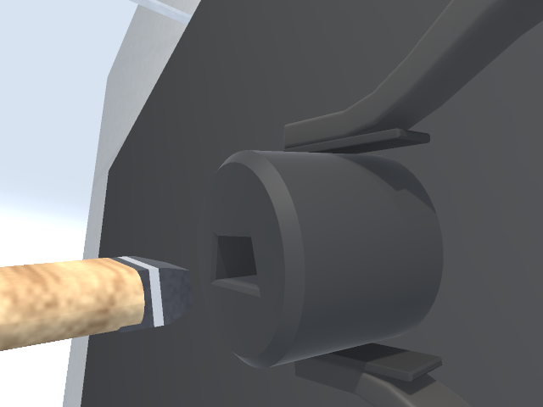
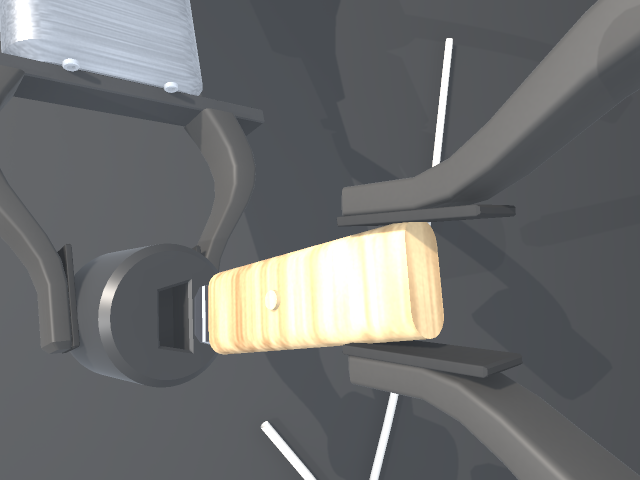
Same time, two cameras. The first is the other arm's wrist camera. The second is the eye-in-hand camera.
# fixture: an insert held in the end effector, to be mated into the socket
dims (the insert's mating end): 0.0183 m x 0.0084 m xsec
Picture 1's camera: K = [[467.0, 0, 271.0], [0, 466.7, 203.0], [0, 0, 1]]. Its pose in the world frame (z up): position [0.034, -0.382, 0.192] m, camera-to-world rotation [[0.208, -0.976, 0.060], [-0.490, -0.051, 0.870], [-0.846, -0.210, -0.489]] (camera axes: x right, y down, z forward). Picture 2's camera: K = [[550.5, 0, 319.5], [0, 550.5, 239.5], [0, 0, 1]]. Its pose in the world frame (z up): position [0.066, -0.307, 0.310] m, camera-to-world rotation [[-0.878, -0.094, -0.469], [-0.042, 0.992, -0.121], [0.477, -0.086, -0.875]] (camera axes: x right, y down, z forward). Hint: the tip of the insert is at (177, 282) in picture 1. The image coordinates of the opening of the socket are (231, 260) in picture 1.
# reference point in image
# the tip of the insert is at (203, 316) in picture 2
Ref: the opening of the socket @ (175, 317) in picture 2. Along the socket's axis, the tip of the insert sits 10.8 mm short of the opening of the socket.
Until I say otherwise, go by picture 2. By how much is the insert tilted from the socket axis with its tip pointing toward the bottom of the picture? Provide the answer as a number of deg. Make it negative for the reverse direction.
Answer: +6
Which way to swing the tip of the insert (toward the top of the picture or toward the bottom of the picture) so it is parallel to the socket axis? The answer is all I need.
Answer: up
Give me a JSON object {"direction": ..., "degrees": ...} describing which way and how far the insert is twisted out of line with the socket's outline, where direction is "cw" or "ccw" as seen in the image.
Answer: {"direction": "cw", "degrees": 5}
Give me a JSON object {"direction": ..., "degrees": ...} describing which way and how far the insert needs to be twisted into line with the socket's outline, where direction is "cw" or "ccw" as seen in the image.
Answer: {"direction": "ccw", "degrees": 5}
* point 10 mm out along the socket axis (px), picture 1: (180, 266)
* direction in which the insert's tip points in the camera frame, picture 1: [0.80, -0.02, 0.60]
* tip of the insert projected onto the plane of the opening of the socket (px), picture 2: (184, 315)
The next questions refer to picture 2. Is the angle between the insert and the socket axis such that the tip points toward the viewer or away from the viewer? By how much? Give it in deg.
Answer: away, 1°
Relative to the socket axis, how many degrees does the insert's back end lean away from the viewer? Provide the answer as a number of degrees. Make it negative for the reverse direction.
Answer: -1
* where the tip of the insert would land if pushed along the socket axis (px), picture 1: (232, 275)
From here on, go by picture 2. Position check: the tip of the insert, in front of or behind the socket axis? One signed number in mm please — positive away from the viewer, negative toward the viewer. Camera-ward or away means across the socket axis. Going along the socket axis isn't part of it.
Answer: +2.7
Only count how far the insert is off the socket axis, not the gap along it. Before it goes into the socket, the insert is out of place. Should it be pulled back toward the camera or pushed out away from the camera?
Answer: Pulled back
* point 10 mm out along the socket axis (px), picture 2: (193, 318)
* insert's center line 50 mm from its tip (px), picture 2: (326, 294)
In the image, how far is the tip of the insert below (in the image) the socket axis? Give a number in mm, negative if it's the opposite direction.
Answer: -0.5
